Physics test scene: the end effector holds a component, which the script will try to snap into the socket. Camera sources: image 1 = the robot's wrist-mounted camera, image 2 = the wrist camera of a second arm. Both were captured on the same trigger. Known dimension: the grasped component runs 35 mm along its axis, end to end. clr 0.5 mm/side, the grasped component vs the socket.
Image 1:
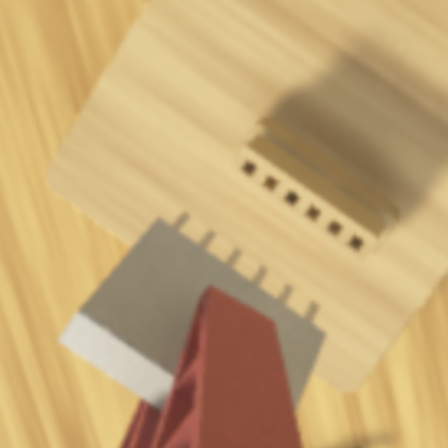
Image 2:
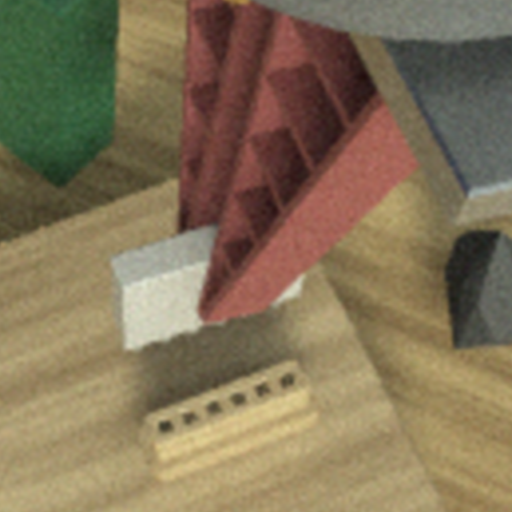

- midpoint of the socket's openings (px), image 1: [302, 205]
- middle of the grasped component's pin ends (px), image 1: [249, 261]
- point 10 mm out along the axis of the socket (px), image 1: [289, 222]
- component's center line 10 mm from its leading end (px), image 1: [230, 293]
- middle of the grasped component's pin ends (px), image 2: [205, 325]
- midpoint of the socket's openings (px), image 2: [225, 401]
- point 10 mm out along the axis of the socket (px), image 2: [222, 381]
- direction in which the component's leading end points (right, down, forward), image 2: [0.07, 0.45, 0.89]
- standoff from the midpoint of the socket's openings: 33.4 mm
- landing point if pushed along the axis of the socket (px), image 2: [216, 399]
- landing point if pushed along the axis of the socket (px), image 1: [300, 196]
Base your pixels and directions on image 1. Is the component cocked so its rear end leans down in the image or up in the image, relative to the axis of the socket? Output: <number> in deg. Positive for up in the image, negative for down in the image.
-7
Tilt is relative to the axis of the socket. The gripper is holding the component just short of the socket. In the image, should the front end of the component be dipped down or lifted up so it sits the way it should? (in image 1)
down
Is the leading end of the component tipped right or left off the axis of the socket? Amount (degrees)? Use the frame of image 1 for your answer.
0 degrees
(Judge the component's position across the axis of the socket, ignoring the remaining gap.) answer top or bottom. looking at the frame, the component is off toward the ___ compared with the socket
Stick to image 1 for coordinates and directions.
top
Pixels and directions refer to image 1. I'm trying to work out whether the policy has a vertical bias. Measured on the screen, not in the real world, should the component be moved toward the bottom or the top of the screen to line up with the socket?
Bottom
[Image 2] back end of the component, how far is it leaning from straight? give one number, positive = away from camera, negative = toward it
-5°
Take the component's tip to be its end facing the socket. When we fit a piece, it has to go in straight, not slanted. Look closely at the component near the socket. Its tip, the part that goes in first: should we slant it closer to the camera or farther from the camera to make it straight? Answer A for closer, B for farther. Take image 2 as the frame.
A
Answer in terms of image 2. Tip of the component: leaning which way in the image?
Left
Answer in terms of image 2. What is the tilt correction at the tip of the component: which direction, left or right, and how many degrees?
Right, 5°
